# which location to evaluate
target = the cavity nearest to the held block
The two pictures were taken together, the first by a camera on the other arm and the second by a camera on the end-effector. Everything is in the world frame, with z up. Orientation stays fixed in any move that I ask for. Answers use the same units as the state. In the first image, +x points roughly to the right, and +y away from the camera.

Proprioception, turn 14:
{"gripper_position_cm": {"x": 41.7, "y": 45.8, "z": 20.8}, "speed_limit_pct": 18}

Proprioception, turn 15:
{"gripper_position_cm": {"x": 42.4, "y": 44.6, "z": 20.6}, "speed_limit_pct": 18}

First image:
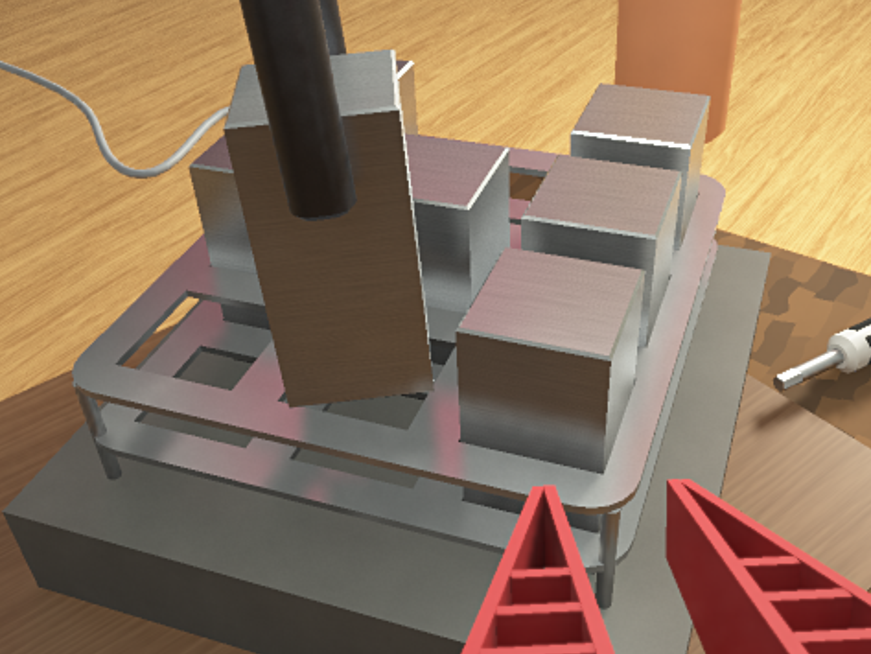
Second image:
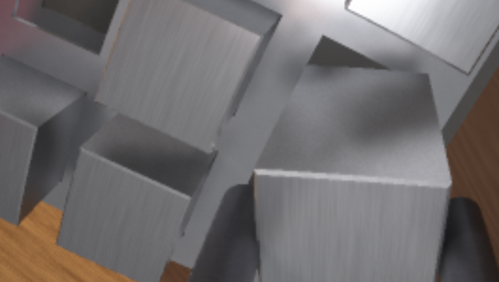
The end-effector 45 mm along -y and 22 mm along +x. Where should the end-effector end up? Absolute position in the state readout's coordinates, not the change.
{"x": 44.6, "y": 40.1, "z": 20.6}

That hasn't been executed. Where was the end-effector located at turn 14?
{"x": 41.7, "y": 45.8, "z": 20.8}

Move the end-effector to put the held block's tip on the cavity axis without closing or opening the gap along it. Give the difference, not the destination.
{"x": 0.1, "y": 0.6, "z": 0.0}
